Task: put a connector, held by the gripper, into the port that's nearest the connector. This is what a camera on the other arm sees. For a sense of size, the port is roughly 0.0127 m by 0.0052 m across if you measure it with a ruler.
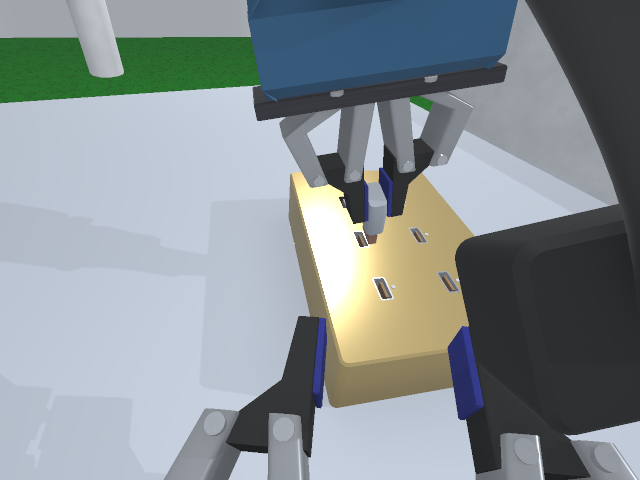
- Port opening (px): [360, 239]
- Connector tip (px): [369, 235]
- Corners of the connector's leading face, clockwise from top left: [362, 227], [370, 226], [376, 243], [368, 245]
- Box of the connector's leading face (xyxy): [362, 226, 376, 245]
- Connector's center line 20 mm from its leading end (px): [372, 212]
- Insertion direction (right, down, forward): [-0.09, 0.75, 0.65]
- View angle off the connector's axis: 35°
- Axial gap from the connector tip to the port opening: 3.0 mm
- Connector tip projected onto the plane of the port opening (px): [368, 239]
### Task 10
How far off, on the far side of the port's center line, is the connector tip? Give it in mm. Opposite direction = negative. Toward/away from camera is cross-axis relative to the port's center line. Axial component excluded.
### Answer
1.1
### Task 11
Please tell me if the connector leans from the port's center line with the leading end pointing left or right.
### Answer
Right
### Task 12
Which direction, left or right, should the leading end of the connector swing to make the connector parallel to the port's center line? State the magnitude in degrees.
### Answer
4° left
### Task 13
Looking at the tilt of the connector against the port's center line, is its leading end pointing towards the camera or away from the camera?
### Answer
Away
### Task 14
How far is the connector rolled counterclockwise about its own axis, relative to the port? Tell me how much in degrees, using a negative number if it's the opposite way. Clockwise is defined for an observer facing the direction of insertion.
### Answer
0
